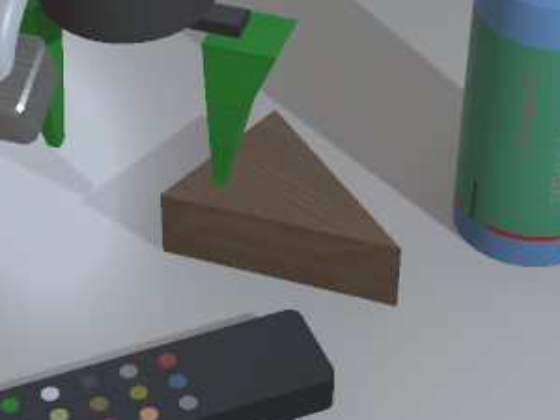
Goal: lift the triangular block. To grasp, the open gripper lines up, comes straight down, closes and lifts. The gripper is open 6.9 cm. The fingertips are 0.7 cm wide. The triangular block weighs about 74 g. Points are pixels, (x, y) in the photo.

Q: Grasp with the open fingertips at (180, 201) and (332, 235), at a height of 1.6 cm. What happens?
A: A finger hits the triangular block on the way in.
